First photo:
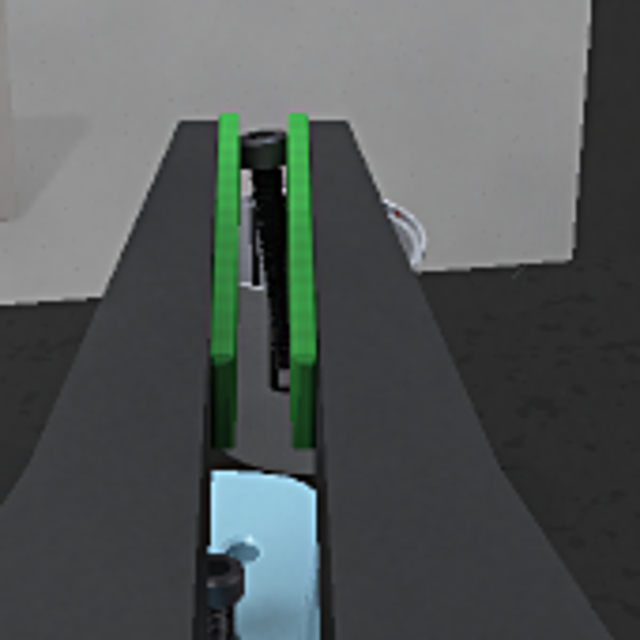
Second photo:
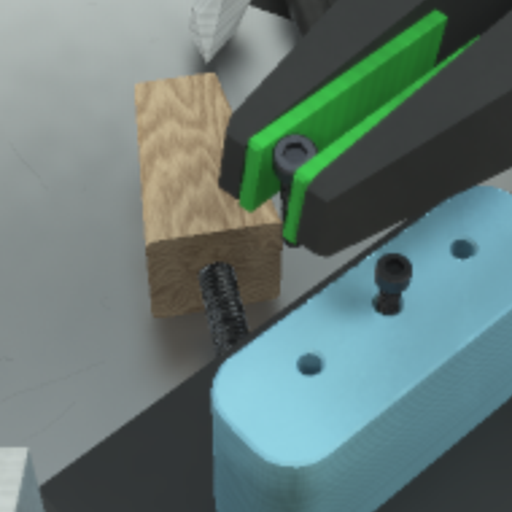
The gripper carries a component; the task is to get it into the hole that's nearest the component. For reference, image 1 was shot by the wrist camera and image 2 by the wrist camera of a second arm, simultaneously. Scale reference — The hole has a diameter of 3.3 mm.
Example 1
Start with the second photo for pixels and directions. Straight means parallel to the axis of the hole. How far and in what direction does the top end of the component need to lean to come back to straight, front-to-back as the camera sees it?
13.3° away from the camera
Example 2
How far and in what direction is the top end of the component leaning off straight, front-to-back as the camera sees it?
13.3° toward the camera
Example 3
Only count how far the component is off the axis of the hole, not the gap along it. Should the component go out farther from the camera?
No
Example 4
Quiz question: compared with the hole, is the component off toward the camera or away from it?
Away from it
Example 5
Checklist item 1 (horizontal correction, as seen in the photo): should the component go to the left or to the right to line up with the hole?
Right
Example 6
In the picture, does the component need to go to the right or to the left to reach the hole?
It needs to go to the right.
